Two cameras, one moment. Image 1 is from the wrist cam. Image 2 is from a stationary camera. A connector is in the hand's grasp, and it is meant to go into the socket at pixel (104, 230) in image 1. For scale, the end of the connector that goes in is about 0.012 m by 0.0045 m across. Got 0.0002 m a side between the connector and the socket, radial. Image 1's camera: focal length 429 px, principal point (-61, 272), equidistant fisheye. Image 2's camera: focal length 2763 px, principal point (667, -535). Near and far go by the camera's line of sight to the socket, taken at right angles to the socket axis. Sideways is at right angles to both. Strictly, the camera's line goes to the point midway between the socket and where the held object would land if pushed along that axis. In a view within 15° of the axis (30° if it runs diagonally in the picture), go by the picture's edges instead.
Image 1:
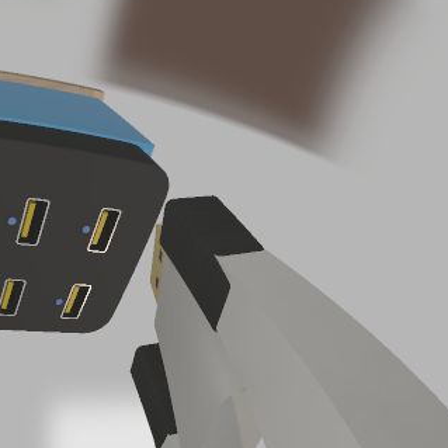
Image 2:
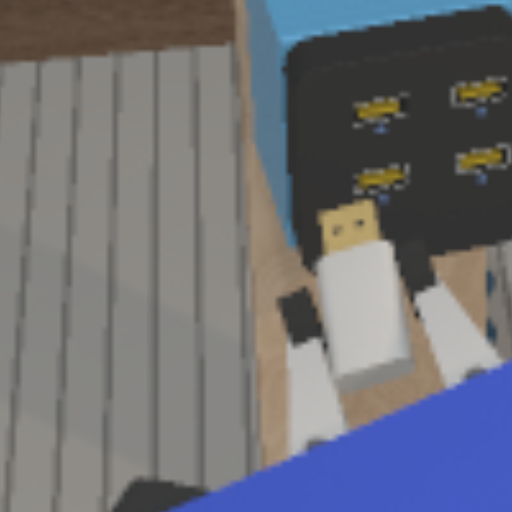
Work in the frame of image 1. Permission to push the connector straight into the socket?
No. Swing the connector's back end 7 deg to the right and 16 deg further from the camera, pivoting on its tip. Roll it 15 deg clockwise, as seen from its back end. Shift the connector 8 mm to the left and 12 mm further from the camera. Then guide it straight in.
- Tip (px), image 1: (164, 253)
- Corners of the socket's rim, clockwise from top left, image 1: (103, 208), (120, 211), (104, 251), (88, 249)
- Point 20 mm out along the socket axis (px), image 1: (132, 281)
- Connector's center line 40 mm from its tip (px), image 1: (225, 427)
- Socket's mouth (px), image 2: (380, 110)
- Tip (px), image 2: (347, 211)
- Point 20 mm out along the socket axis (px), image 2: (399, 159)
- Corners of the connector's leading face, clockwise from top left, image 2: (319, 213), (371, 197), (376, 209), (324, 224)
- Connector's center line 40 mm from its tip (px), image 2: (372, 365)
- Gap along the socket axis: 30 mm
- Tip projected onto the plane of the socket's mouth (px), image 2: (320, 134)
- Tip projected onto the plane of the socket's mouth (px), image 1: (109, 178)

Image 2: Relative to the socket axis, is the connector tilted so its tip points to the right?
Yes
